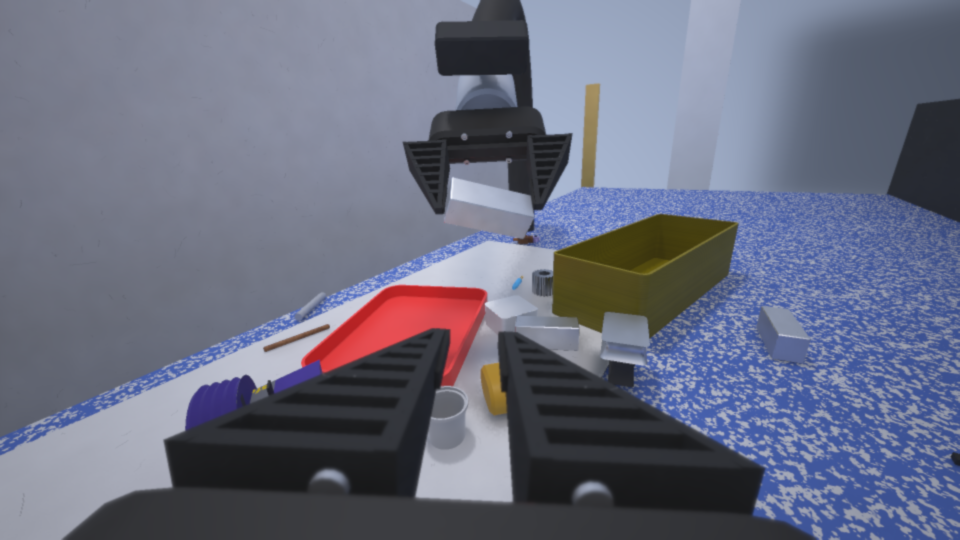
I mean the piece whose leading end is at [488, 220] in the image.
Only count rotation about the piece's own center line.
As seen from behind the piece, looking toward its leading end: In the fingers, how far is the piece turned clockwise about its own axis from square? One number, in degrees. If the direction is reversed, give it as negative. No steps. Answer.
-19
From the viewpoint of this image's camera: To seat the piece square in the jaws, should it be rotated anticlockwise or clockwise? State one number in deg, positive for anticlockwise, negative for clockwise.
19
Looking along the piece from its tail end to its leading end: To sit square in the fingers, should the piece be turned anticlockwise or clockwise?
clockwise
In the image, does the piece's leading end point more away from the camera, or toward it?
toward
